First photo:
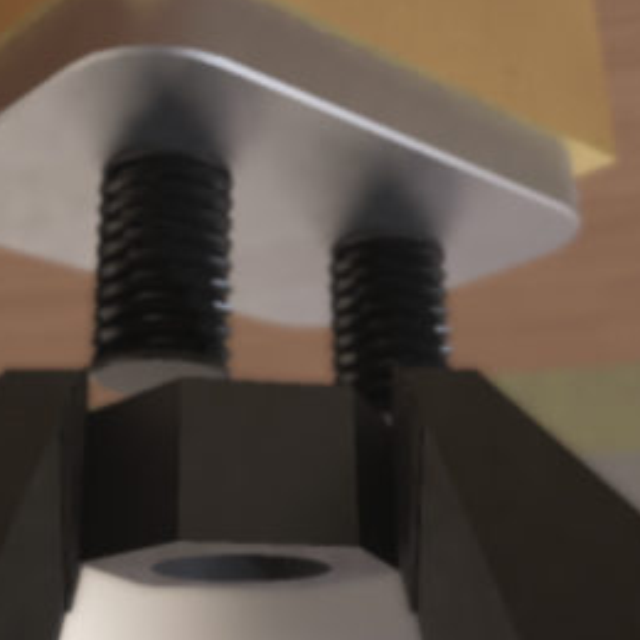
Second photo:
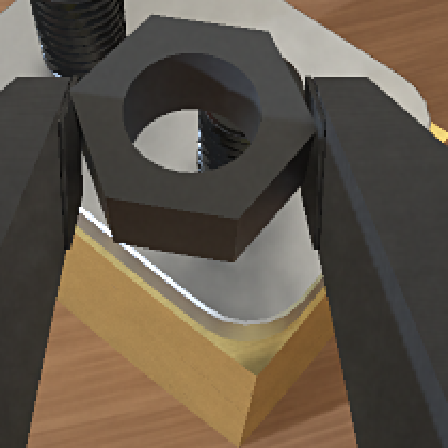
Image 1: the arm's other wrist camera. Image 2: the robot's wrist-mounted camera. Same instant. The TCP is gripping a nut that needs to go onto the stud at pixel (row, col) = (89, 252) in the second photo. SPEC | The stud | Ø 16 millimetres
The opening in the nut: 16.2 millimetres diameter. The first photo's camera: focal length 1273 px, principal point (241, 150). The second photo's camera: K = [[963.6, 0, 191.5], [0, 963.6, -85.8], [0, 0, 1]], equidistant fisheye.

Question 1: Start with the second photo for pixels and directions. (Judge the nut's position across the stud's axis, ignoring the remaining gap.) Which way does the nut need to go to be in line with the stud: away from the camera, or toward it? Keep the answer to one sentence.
It needs to go away from the camera.

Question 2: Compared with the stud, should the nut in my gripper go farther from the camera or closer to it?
It should go farther from the camera.

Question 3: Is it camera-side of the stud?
Yes.

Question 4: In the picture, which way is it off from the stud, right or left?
left

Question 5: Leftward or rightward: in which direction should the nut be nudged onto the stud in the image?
Rightward

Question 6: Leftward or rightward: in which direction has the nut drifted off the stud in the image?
Leftward
